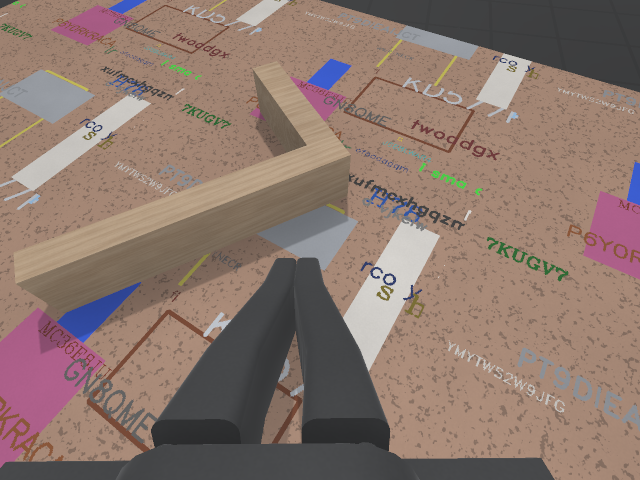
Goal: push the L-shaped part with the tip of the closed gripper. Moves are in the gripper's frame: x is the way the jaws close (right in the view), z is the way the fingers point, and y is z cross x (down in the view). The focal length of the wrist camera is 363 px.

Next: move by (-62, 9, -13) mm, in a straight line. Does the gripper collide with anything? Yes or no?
No

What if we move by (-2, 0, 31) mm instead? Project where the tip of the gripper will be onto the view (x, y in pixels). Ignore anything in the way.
(297, 253)

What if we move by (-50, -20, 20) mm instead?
(183, 220)

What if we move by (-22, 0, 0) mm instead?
(241, 284)

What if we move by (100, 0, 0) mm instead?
(548, 281)

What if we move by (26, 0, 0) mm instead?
(363, 283)
